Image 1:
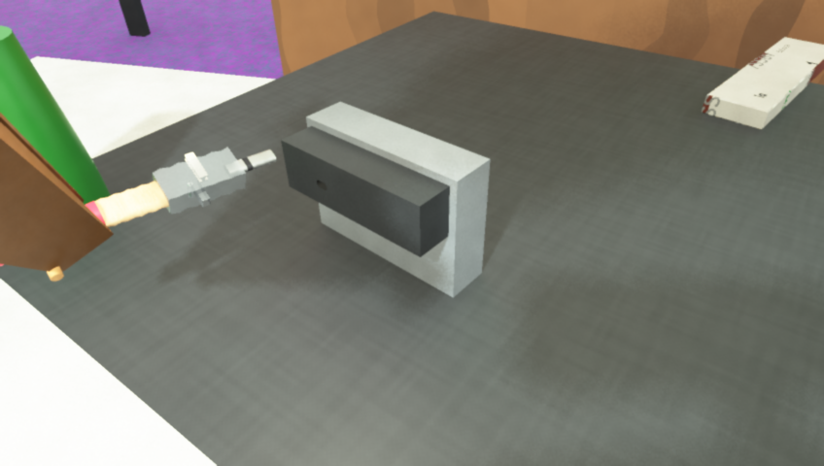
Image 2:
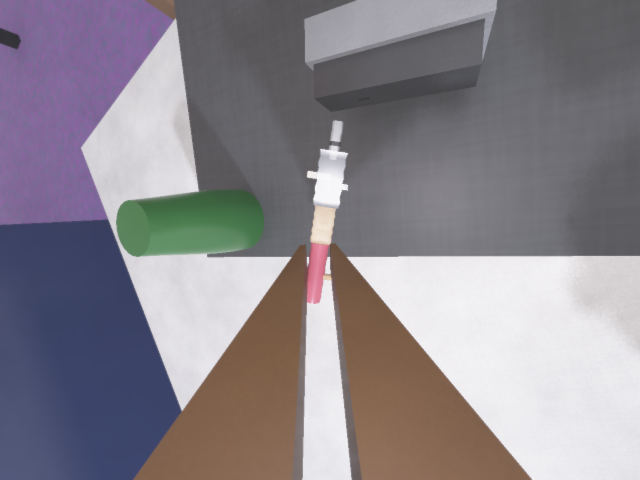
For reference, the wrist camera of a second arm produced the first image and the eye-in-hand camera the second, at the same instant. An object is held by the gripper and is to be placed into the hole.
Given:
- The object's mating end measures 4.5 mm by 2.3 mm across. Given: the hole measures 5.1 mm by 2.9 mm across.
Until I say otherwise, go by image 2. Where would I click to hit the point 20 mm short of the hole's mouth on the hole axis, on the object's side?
[362, 146]
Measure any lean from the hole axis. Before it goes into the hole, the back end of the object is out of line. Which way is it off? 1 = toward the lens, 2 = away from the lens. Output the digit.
2
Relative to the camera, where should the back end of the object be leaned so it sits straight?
Toward the camera
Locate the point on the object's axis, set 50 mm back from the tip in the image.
[320, 242]
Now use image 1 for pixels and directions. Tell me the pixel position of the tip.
[272, 155]
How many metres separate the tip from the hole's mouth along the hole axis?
0.012 m
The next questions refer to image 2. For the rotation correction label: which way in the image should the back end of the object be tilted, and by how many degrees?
Right, 9°
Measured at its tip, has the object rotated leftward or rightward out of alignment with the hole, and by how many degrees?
Rightward, 9°
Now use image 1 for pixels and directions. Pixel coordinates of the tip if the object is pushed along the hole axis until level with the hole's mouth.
[303, 140]
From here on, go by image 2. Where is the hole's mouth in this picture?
[363, 99]
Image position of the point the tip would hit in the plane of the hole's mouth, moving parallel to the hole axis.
[338, 88]
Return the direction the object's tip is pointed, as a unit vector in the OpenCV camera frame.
[0.14, -0.97, -0.18]
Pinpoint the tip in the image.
[338, 121]
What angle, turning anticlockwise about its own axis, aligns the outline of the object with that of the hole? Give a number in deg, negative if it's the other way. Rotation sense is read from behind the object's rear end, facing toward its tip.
24
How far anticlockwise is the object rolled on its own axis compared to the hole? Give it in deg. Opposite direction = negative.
-24
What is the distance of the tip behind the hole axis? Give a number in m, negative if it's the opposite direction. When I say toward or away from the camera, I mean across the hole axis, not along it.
-0.012
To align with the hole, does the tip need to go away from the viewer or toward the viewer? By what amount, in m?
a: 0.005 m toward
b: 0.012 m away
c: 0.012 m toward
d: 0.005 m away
b
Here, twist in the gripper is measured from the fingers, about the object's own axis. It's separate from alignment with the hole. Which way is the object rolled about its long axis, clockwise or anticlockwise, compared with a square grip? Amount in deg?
Anticlockwise, 3 deg
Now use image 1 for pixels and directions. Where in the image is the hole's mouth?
[321, 185]
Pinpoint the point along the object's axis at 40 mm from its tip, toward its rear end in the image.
[140, 200]
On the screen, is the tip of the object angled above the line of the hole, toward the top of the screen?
No
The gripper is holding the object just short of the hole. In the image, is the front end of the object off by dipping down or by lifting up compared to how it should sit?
down
